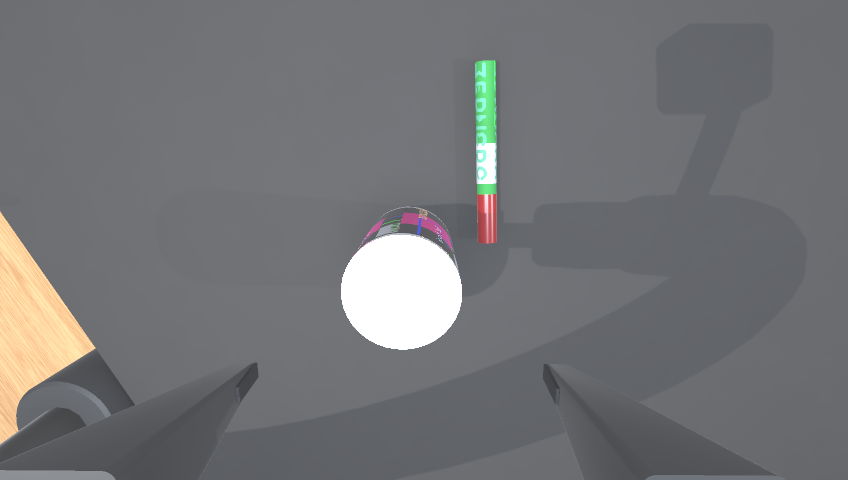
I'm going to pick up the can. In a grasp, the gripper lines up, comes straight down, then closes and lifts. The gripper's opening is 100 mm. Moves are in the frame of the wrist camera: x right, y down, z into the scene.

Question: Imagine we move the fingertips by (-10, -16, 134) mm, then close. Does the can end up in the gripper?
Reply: Yes.

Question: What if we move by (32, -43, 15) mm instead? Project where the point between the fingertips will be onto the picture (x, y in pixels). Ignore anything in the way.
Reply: (486, 246)

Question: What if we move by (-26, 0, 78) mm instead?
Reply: (359, 325)
